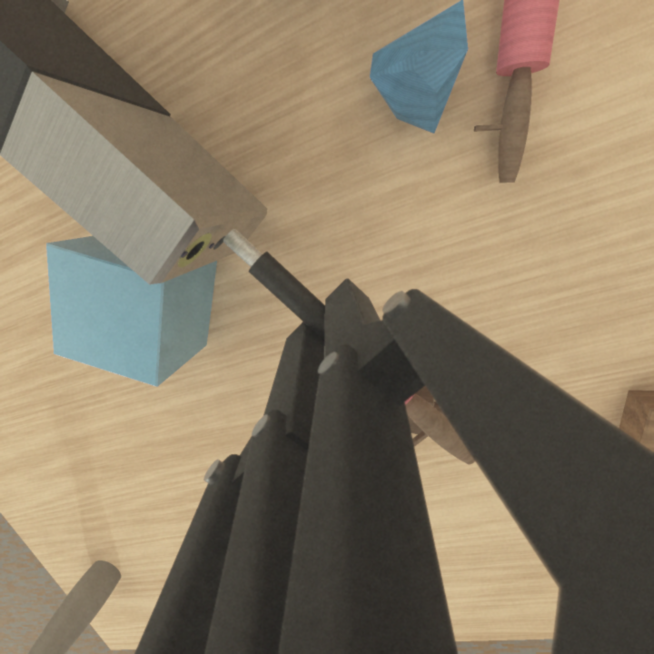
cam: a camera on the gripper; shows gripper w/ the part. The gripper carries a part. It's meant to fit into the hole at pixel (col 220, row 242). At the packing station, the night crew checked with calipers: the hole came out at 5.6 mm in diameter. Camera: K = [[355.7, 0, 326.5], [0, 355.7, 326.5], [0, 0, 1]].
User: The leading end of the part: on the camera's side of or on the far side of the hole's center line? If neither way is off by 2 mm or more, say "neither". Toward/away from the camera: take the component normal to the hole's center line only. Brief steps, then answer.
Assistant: Tip at (229, 235), hole at (220, 242)
Gap along the axis ≈ 2.1 mm
Pushed straight in, it lands at (223, 230)
Its miss has a component of 5.8 px towards the camera
Scale that way ≈ 0.89 px/mm
Offset = 5.8 / 0.89 = 6.5 mm
Answer: camera's side
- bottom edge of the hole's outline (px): (213, 249)
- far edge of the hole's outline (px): (221, 244)
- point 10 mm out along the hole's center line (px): (245, 265)
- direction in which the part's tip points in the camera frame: [-0.73, -0.67, -0.13]
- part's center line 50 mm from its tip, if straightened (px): (356, 352)
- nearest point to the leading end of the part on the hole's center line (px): (225, 247)
